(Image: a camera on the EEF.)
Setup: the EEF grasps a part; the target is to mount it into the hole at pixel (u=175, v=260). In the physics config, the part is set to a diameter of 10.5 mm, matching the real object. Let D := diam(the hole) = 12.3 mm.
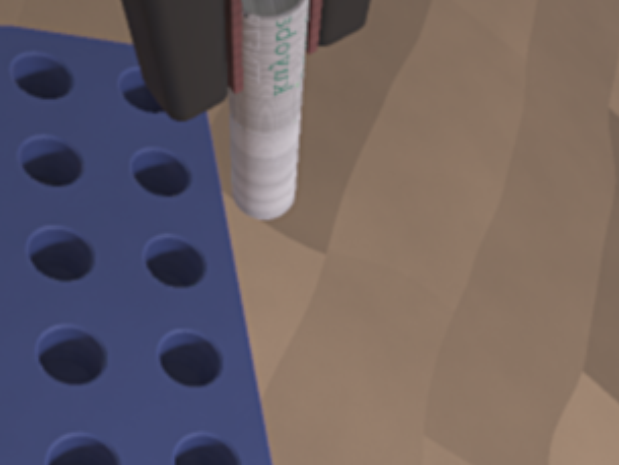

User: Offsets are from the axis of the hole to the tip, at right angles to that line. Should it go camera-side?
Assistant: No.
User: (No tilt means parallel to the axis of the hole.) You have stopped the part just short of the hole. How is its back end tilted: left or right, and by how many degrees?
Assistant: Left, 14°
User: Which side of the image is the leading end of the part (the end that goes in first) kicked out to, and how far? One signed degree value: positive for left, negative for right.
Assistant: -14°
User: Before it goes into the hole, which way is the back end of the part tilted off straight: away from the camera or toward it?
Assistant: The back end is tilted 14° toward the camera.
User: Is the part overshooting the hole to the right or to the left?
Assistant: right
